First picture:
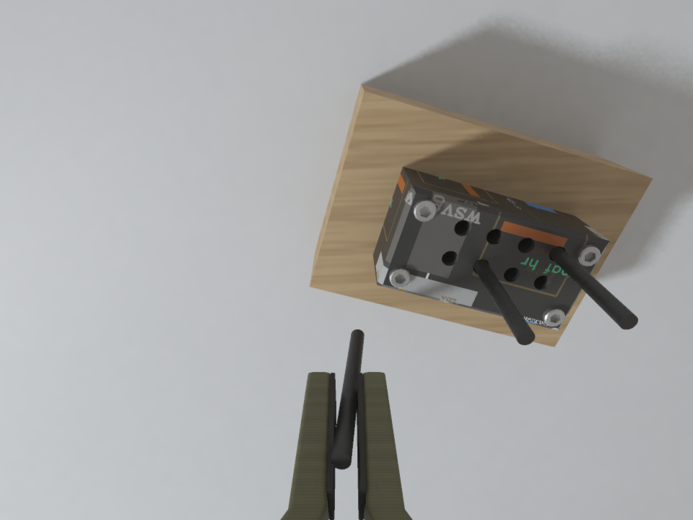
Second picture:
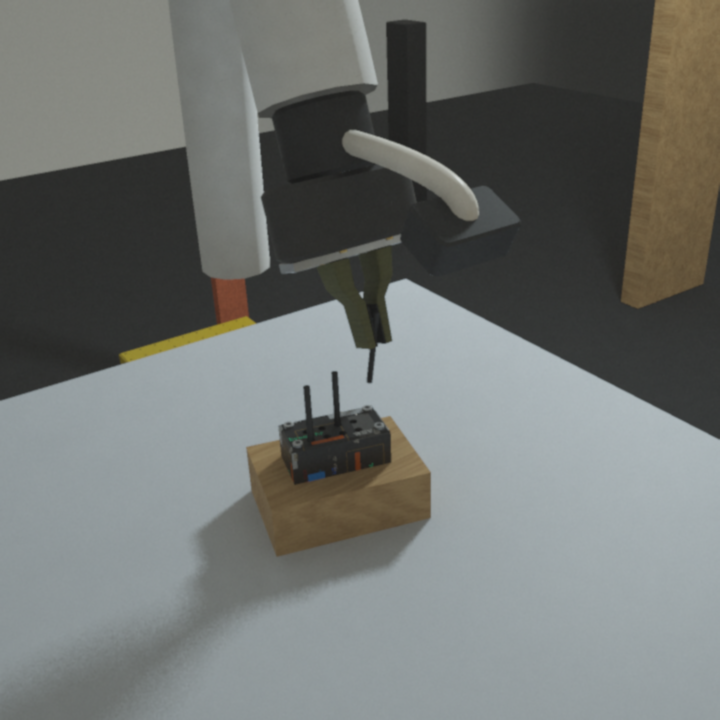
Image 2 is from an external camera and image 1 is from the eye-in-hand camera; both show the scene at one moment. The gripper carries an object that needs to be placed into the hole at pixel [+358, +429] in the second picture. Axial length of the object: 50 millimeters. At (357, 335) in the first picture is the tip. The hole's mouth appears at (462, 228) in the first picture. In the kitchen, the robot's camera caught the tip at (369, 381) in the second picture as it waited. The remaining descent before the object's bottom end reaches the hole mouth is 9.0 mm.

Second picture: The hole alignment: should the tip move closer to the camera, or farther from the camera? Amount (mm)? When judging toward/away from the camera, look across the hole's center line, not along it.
closer, 42.9 mm
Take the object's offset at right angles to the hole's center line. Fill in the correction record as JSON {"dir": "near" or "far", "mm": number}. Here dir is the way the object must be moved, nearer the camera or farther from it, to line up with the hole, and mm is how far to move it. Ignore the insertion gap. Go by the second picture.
{"dir": "near", "mm": 42.9}
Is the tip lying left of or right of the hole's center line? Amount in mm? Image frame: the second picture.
right, 8.2 mm
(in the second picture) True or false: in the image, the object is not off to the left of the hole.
True
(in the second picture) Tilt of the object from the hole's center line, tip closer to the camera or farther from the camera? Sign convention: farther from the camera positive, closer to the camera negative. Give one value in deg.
+1
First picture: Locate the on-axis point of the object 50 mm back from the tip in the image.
(341, 461)
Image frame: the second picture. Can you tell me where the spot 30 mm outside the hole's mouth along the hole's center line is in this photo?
(356, 387)
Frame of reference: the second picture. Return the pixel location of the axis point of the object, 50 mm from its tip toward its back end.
(376, 313)
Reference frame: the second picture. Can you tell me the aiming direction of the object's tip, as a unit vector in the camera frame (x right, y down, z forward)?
[-0.08, 0.87, 0.49]
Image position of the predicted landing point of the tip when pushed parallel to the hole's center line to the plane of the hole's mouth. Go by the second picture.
(369, 393)
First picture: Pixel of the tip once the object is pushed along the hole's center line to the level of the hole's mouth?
(357, 319)
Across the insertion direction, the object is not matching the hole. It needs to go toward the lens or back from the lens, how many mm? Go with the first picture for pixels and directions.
Toward the lens, 21.1 mm.
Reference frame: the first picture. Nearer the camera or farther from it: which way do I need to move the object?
Nearer the camera.
